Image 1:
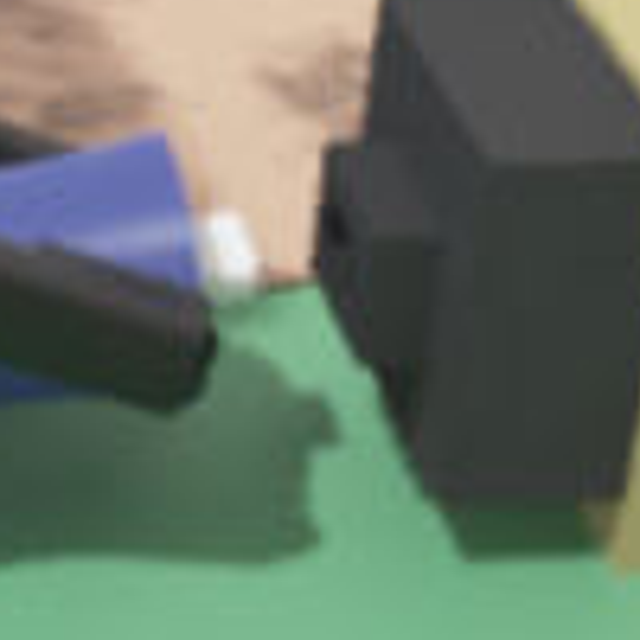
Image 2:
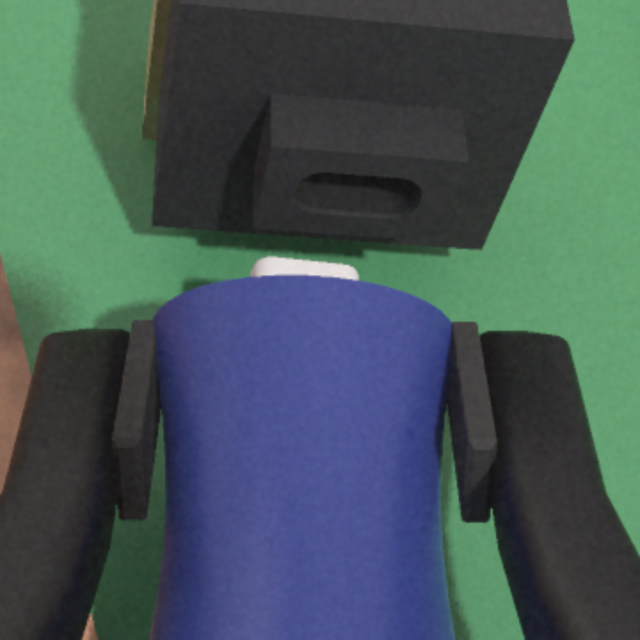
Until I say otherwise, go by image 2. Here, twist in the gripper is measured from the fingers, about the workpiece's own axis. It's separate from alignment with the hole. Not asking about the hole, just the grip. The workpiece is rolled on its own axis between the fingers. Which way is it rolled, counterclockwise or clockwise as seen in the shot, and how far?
Clockwise, 12°
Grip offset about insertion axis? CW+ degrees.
+12°
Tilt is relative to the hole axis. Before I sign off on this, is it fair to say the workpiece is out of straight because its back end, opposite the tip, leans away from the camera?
Yes
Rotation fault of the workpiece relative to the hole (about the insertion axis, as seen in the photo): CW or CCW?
CW
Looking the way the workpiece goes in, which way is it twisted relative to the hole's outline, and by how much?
Clockwise, 3°
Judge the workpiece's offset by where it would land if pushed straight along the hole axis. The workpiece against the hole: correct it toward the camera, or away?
toward the camera
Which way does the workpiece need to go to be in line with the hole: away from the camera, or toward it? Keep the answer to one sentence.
It needs to go toward the camera.
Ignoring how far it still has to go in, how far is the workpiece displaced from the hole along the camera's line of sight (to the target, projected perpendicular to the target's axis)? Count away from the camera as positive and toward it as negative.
+1.6 mm
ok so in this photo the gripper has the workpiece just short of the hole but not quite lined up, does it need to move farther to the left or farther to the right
farther to the right
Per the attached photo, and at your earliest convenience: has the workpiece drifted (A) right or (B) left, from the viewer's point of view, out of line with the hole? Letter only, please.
B
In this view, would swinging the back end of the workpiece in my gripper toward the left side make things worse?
Yes
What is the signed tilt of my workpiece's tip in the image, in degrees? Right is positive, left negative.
2°
